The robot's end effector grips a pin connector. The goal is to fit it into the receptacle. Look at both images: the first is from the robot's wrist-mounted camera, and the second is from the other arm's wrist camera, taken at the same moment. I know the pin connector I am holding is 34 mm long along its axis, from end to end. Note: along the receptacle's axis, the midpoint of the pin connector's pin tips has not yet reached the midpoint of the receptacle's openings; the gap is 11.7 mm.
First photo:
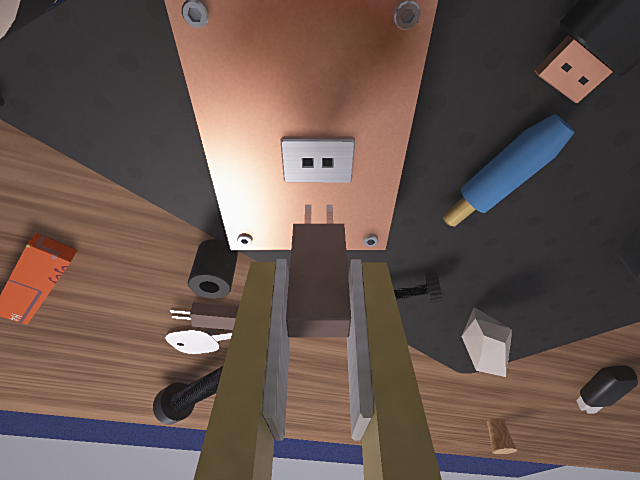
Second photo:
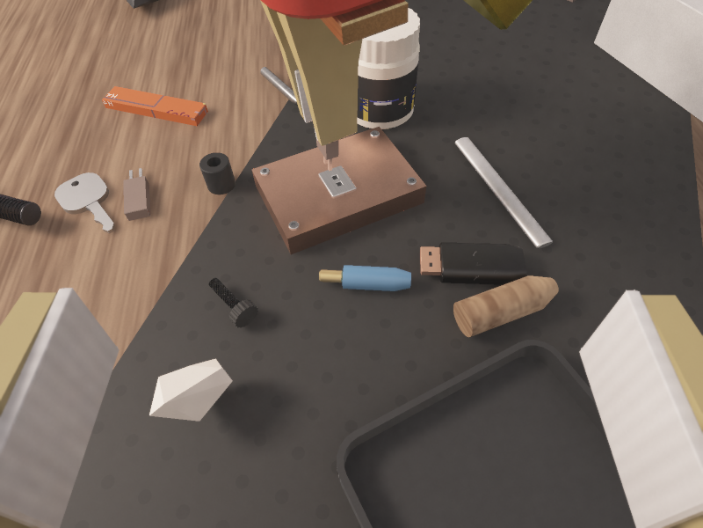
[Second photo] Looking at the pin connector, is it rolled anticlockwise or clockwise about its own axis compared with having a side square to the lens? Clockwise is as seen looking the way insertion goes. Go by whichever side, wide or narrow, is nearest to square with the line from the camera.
anticlockwise
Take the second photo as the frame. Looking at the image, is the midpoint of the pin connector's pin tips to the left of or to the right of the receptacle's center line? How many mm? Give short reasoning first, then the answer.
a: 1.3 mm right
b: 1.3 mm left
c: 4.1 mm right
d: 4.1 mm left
Tip at (327, 166), receptacle at (337, 180)
Gap along the axis ≈ 11.7 mm
Pushed straight in, it lands at (329, 183)
Its miss has a component of 8.2 px to the left
Scale that way ≈ 2.01 px/mm
Offset = 8.2 / 2.01 = 4.1 mm
=> d
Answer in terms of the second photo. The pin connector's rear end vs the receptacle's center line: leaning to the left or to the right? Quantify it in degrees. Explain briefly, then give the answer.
Tip at (327, 166)
10 mm back along its center line: (327, 149)
If it were straight, that would be at (326, 150)
The difference has a component of 1.1 px to the right
At about 2.17 px/mm, that's 1.1 / 2.17 = 0.5 mm
Its rear end leans asin(0.5 / 10) = 3° that way, so its tip points to the left
=> right, 3°
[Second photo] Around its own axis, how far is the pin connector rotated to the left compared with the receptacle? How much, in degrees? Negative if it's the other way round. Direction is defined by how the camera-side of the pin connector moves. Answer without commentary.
0
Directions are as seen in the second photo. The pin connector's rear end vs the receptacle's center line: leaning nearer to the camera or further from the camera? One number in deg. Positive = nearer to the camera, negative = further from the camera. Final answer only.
-1
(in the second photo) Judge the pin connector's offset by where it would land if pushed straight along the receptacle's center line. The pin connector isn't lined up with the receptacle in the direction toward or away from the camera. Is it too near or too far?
Too near
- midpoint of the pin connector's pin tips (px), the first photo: (318, 206)
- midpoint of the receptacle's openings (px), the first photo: (317, 162)
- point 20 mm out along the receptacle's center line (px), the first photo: (317, 217)
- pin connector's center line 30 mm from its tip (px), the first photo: (318, 311)
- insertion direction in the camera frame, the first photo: [0.00, -0.74, 0.68]
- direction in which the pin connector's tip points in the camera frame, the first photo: [0.00, -0.70, 0.71]
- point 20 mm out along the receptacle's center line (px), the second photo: (335, 149)
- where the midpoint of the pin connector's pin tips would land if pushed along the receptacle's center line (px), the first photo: (319, 177)
